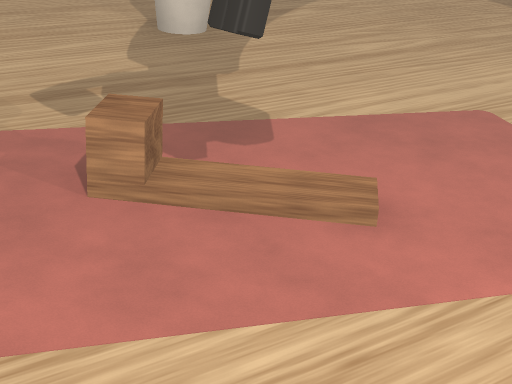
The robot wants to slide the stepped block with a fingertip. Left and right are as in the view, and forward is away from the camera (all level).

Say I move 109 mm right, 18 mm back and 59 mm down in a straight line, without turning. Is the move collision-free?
Yes.
